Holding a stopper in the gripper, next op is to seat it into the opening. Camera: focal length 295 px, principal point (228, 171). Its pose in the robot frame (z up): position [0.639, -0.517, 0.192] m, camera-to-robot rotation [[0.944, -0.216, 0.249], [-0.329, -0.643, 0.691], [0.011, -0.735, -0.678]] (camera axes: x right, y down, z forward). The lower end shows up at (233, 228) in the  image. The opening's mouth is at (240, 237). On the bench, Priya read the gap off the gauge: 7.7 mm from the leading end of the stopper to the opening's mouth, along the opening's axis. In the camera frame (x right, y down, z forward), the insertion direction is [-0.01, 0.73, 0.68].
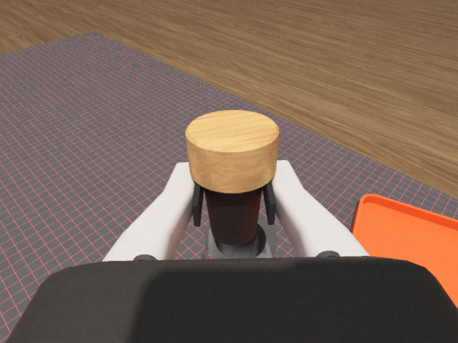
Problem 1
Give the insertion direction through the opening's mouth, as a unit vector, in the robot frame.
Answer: [0.00, 0.00, -1.00]
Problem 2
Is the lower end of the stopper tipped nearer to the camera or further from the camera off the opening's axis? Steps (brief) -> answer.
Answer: Lower end at (233, 228)
30 mm back along its center line: (232, 167)
If it were straight, that would be at (235, 176)
The difference has a component of 9.2 px further from the camera
At about 1.92 px/mm, that's 9.2 / 1.92 = 4.8 mm
Its top leans asin(4.8 / 30) = 9° that way, so its lower end points nearer to the camera
Answer: Nearer
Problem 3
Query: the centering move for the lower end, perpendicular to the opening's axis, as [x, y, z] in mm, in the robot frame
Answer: [3.1, -0.3, 0.0]
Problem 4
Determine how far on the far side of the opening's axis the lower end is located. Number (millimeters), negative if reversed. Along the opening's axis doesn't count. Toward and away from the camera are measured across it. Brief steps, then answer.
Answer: Lower end at (233, 228), opening at (240, 237)
Gap along the axis ≈ 7.7 mm
Pushed straight in, it lands at (233, 239)
Its miss has a component of 1.8 px nearer to the camera
Scale that way ≈ 1.94 px/mm
Offset = 1.8 / 1.94 = 0.9 mm
Answer: -0.9
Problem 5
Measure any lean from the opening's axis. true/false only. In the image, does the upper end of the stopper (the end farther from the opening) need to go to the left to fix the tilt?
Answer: false
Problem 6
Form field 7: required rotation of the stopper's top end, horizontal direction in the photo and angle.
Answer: Right, 2°
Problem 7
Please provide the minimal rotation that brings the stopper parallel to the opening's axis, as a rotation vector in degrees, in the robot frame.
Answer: [9, -1, 0]
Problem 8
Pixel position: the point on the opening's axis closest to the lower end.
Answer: (241, 226)
